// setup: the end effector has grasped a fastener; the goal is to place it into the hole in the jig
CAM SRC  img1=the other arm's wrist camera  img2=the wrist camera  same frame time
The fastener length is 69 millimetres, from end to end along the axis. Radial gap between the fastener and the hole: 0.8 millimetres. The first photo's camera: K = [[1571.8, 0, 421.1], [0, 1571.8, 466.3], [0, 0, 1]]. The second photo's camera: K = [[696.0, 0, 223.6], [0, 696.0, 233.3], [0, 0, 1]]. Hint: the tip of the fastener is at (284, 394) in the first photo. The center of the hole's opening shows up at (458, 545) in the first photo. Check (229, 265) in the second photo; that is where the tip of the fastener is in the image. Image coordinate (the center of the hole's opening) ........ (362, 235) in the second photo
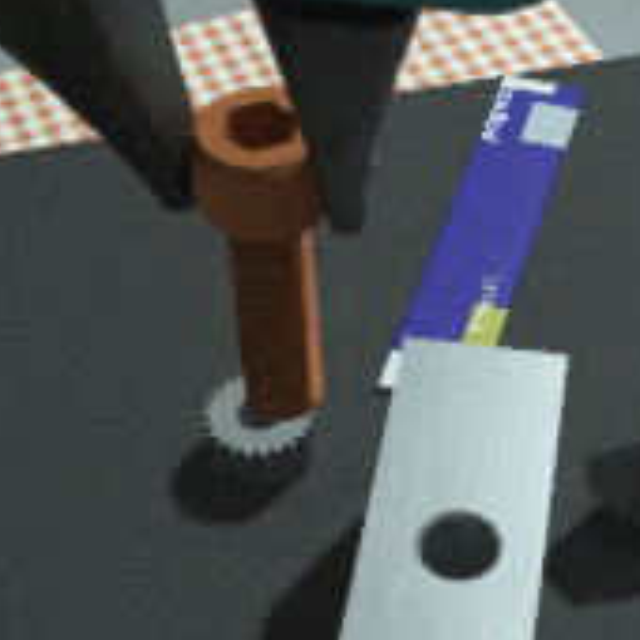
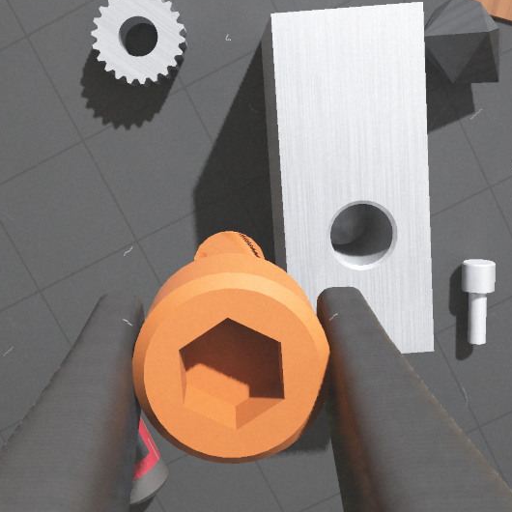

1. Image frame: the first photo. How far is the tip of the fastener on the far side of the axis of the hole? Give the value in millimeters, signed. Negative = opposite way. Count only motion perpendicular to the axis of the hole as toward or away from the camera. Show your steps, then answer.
The first photo: leading end at (284, 394), hole at (458, 545)
The second photo: leading end at (229, 265), hole at (362, 235)
Let g be the gap along the axis, d the offset away from the first photo's camera, and s the offset to the right in the first photo
s ≈ -36.1 mm
In the first photo it looks 29.2 mm out along the axis: 0.59 g + 0.8 d + 0.07 s = 29.2
In the second photo it looks -18.4 mm out along the axis: 0.24 g - 0.77 d + 0.59 s = -18.4
Solving: g = 41.4 mm, d = 9.1 mm
Final answer: 9.1
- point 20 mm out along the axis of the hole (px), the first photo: (460, 489)
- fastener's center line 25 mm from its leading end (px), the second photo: (229, 291)
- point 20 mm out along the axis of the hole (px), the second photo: (377, 247)
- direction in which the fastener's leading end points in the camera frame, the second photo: [0.00, -0.15, 0.99]
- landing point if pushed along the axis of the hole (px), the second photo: (228, 236)
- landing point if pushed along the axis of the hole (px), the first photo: (295, 516)
